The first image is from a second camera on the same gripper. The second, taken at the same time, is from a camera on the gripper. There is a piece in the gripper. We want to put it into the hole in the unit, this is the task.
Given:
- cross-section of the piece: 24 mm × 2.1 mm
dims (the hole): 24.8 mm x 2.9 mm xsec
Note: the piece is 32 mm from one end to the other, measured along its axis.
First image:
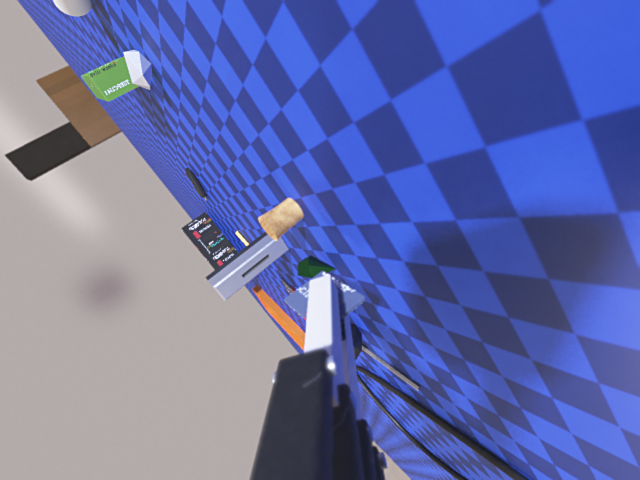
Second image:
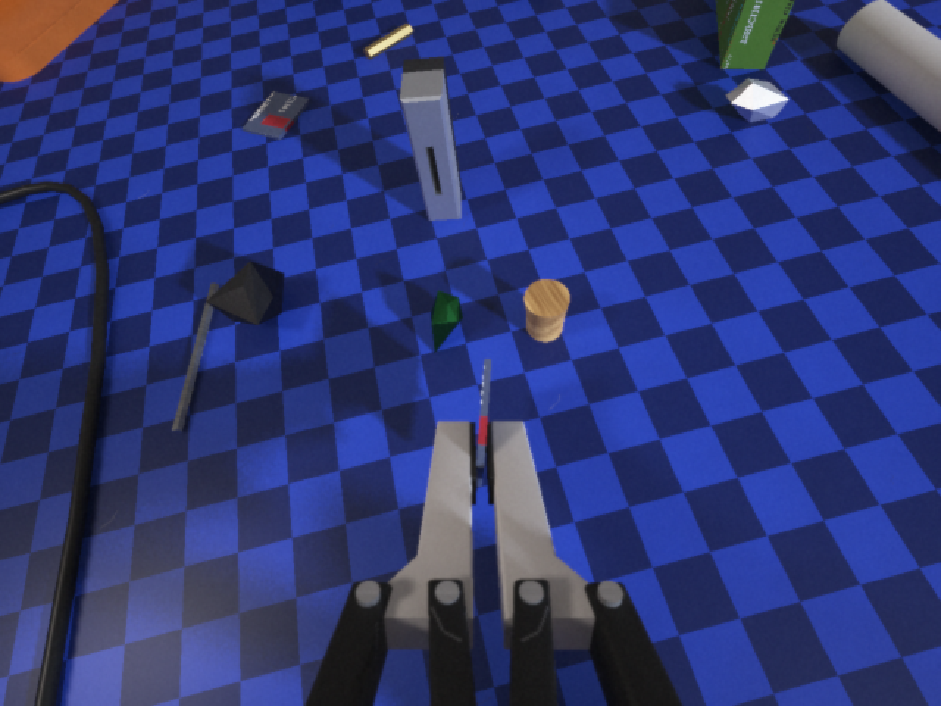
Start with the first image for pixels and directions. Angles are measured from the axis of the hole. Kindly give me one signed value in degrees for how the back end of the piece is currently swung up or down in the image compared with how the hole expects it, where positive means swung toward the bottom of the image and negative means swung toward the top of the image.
+4°
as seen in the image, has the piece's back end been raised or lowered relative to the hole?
it's been lowered.
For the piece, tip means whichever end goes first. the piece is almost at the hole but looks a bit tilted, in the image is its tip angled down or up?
its tip is angled up.
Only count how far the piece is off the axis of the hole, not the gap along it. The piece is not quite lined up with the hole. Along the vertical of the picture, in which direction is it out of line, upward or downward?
Upward
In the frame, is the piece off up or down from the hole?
up
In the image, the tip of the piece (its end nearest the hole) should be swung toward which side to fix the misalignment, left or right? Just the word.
right
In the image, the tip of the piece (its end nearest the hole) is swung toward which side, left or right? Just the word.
left
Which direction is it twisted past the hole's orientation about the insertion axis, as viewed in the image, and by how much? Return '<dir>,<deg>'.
clockwise,6
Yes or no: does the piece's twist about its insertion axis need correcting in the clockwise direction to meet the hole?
No
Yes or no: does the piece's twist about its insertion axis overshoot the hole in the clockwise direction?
Yes
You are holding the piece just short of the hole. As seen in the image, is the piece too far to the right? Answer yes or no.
No
